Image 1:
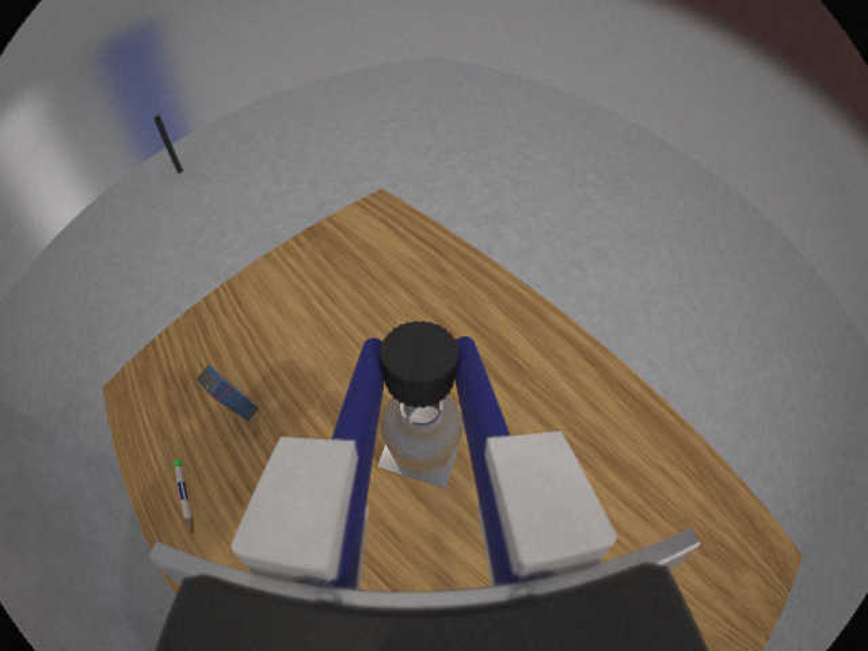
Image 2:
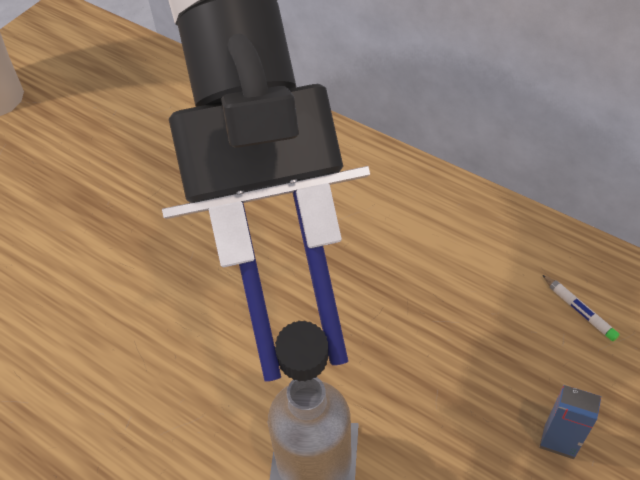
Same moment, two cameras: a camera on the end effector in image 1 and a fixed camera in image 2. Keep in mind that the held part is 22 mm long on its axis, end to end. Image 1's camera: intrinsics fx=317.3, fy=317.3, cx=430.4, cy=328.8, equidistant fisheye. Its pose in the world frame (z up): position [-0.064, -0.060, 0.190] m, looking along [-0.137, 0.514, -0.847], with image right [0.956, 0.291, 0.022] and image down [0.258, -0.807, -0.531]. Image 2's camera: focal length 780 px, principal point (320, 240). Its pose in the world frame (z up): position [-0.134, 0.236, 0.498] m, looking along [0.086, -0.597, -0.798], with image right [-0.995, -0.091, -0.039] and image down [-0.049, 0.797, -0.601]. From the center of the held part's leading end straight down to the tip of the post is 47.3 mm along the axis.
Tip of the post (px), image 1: (421, 405)
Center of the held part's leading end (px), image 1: (419, 377)
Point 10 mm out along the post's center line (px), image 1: (421, 400)
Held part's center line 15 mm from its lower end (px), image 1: (419, 358)
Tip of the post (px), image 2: (305, 391)
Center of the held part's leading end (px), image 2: (302, 356)
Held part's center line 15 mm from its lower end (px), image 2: (301, 348)
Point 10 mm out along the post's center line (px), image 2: (305, 385)
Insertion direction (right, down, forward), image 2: [0.04, 0.60, 0.80]
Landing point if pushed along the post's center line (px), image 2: (306, 389)
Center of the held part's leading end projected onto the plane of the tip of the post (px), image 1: (420, 408)

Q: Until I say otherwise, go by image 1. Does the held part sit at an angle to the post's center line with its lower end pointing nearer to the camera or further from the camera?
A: Nearer

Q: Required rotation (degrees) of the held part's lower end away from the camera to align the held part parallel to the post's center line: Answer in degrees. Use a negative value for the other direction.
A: 9.8

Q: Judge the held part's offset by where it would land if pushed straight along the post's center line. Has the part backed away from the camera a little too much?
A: No

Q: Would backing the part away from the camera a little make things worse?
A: No
